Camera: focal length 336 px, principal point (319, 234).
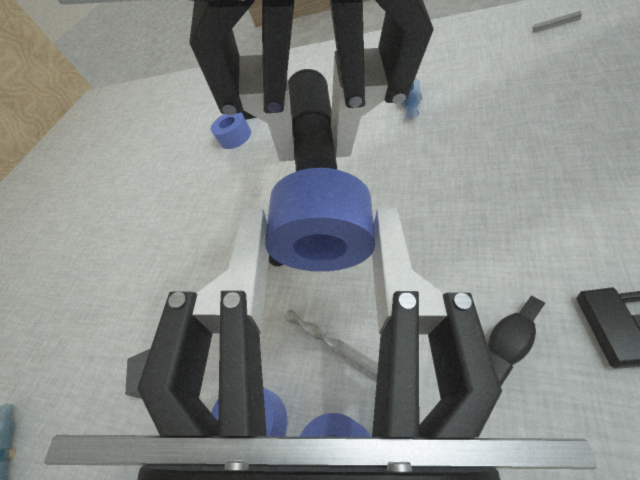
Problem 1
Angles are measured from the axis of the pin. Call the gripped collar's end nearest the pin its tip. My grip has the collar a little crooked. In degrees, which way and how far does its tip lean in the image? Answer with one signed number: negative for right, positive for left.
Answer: -6°
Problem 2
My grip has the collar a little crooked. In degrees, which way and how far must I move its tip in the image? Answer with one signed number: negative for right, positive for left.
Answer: 6°
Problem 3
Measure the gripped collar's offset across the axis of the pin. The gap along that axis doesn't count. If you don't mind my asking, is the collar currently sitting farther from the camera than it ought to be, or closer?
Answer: closer
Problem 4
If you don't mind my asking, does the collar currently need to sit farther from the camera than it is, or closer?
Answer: farther
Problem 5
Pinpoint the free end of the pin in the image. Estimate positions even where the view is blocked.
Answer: (316, 170)
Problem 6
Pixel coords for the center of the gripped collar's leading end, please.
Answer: (320, 201)
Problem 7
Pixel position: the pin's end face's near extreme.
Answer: (315, 155)
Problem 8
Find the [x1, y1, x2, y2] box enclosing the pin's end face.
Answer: [295, 155, 337, 184]
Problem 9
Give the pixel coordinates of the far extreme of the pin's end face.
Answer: (318, 184)
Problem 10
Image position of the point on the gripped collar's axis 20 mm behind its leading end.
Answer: (320, 247)
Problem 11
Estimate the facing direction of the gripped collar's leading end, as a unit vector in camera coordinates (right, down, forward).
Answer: [0.01, -0.85, 0.52]
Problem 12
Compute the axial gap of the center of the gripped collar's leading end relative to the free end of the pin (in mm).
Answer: 19.2 mm
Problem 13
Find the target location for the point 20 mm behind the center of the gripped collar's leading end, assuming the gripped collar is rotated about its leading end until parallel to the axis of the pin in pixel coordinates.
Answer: (325, 247)
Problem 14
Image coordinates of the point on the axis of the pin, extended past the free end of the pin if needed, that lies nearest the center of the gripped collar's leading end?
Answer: (321, 207)
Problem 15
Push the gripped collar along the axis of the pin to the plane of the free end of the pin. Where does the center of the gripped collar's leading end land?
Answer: (316, 164)
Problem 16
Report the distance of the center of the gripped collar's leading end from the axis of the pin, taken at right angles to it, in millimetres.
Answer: 3.9 mm
